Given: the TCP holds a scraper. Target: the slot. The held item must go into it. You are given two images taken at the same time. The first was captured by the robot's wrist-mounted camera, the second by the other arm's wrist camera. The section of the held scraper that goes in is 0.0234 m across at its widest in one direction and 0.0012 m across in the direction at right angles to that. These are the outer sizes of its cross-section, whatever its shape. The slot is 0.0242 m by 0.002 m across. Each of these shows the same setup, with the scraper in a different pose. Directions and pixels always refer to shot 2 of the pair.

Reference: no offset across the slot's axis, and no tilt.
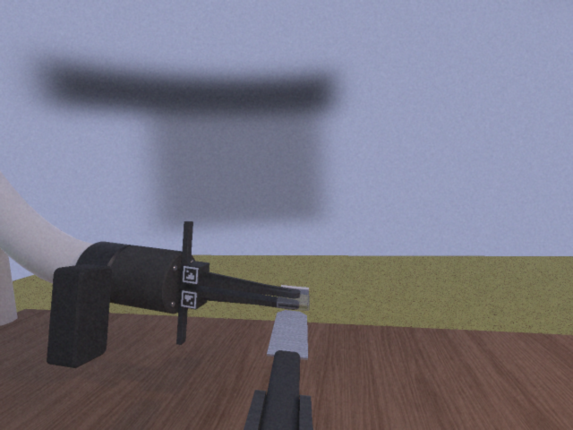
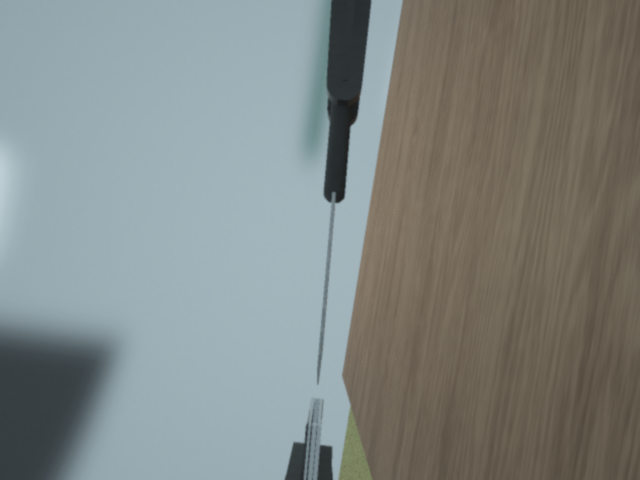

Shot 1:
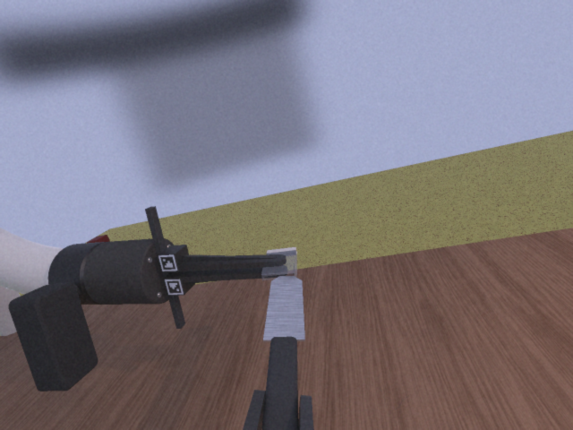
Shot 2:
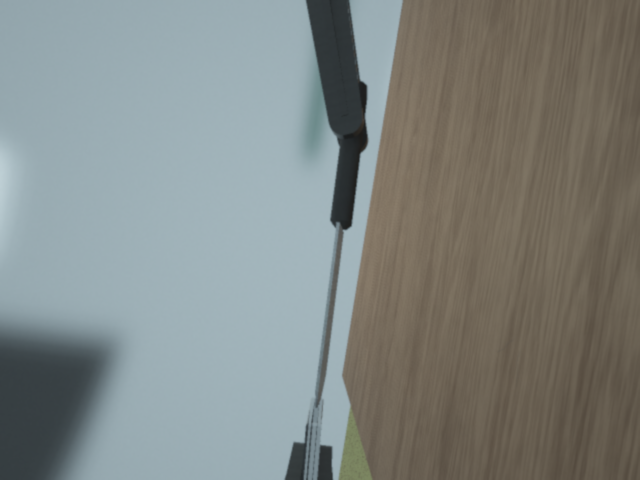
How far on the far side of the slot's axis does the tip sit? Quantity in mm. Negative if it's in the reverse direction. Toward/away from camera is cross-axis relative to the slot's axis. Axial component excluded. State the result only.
6

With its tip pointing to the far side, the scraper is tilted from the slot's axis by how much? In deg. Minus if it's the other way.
0

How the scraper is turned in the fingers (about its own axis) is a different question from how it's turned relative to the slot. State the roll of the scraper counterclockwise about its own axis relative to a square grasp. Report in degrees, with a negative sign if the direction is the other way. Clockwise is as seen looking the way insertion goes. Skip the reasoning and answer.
5
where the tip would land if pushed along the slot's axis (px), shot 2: (318, 404)
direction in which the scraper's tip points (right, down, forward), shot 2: [-0.13, 0.98, -0.13]
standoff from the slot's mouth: 0 mm

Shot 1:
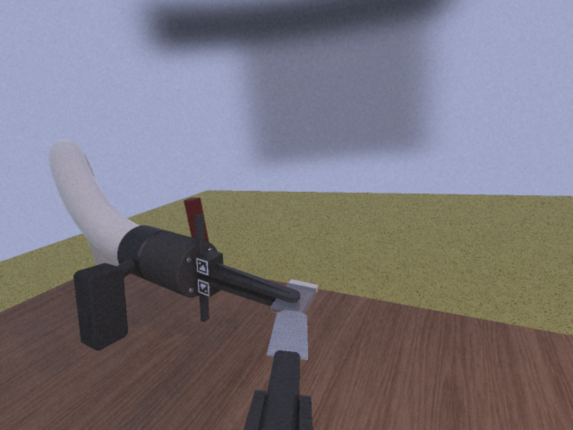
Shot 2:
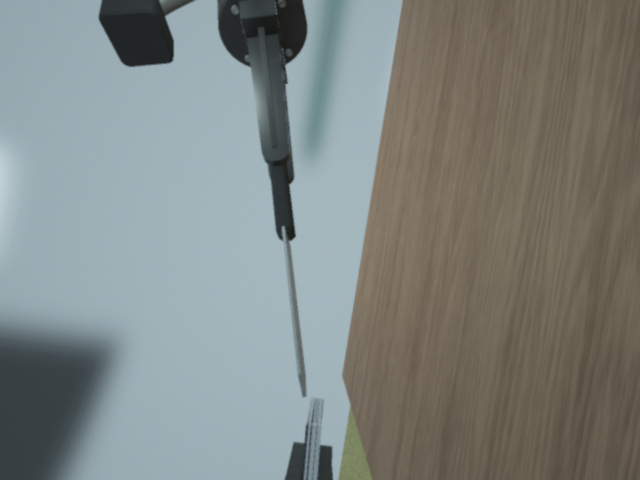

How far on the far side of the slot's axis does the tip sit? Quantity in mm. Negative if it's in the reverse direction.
7

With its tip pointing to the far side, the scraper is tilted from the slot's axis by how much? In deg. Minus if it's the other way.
-17

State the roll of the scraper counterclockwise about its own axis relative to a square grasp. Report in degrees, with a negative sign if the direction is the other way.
0
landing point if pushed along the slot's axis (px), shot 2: (304, 402)
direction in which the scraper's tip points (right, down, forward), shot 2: [0.14, 0.90, -0.41]
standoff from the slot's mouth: 2 mm
